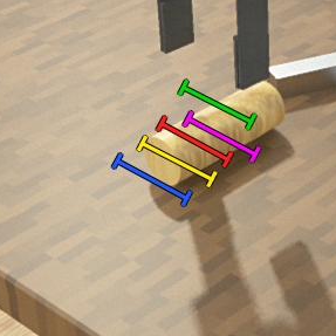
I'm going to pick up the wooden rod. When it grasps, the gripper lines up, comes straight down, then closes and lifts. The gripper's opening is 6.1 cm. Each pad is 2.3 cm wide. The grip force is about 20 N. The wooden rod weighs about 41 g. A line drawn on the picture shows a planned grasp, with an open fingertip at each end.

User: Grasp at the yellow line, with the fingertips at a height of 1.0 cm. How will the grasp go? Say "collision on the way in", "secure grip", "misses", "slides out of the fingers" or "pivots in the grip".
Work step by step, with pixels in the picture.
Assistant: Open fingertips: (142, 143) and (211, 179)
Way in: clear.
The fingers overlap it by 2.1 cm from their tips.
Width at the pads: 3.0 cm
Once gripped, the pads press on it head-on.
Weight: about 41 g
Center of mass: (216, 131), 3.4 cm horizontally from the middle of where it's gripped
The pads can hold that.
Answer: secure grip
